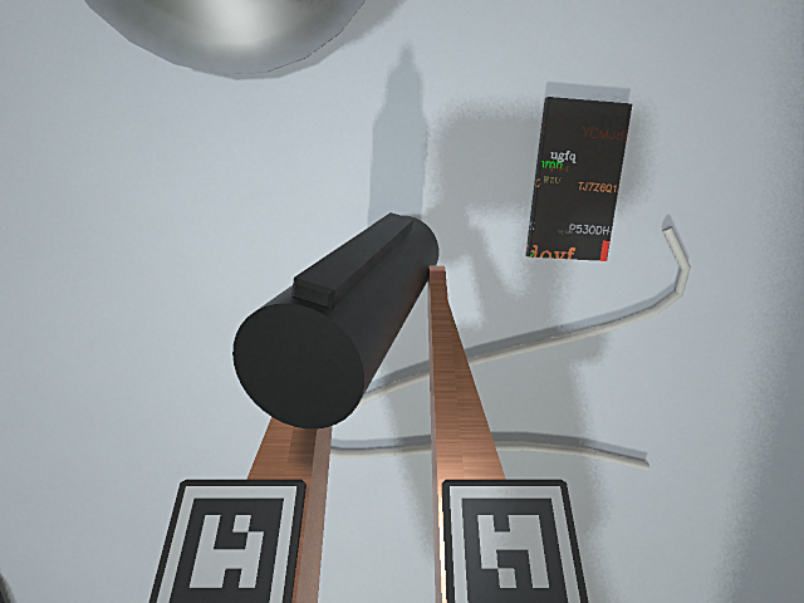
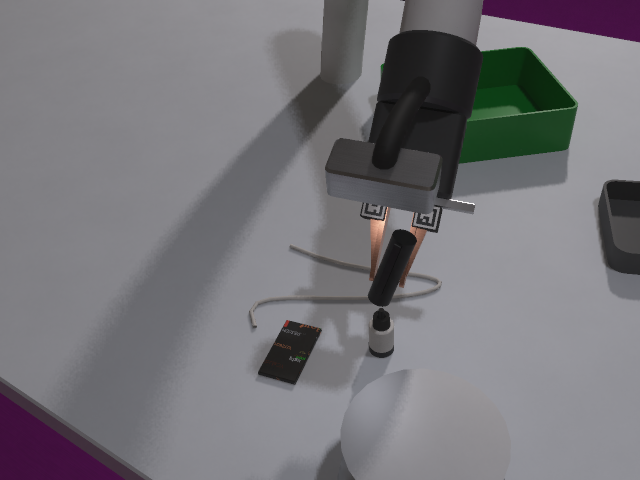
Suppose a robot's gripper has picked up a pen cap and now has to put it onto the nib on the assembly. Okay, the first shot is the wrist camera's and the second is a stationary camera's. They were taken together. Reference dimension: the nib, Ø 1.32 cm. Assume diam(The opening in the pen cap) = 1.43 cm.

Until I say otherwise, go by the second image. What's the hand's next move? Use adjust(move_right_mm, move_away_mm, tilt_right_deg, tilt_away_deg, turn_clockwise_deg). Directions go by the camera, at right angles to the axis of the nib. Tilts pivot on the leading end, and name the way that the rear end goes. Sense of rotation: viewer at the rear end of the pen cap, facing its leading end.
adjust(1.7, 4.1, -18, -4, 0)
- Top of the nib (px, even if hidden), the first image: (398,259)
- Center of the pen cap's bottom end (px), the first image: (404,250)
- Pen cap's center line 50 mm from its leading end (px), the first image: (317,347)
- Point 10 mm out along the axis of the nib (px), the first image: (399,265)
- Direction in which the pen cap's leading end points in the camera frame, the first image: [0.22, -0.34, 0.91]
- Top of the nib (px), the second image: (381,309)
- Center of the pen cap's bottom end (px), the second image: (378,298)
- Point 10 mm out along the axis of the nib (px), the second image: (381,300)
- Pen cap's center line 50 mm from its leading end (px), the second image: (401,244)
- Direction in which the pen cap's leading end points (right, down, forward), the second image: [-0.24, 0.76, 0.60]
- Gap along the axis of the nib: 15.8 mm
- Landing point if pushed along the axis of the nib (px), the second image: (379,314)
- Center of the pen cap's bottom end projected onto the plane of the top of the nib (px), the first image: (400,243)
